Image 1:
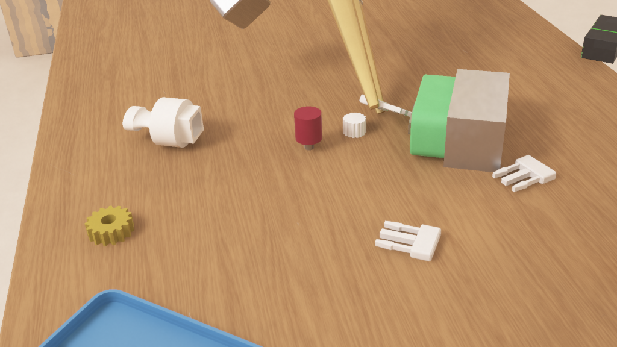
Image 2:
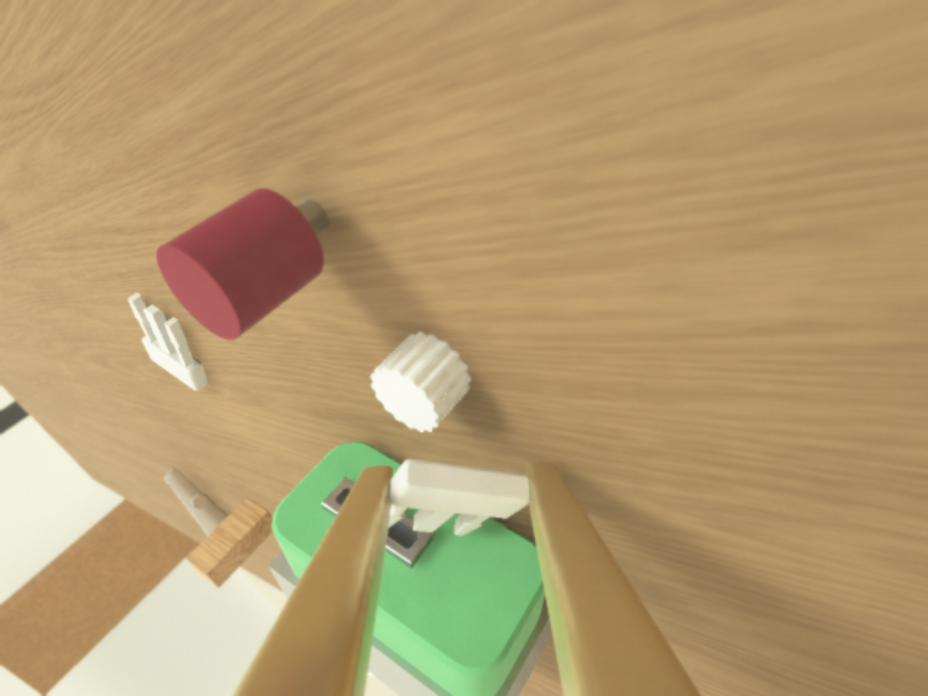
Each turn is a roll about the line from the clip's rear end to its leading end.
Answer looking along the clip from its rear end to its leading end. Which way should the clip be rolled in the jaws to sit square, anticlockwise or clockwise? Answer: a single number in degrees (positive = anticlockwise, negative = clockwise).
2
